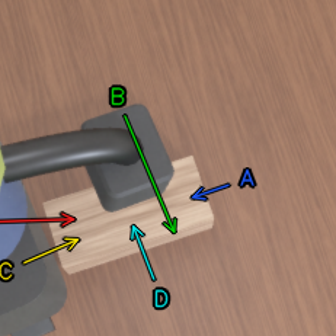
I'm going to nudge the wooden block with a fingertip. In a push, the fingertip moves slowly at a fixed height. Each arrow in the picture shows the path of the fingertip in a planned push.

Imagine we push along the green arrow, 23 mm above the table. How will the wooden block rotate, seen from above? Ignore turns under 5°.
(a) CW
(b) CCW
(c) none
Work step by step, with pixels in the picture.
The push goes from [124, 115] to [174, 231].
In the picture, it goes mostly down.
The center of mass is at [129, 215].
The push's line passes right of the center of mass.
Pushing down, right of the center of mass, turns it clockwise.
Answer: a
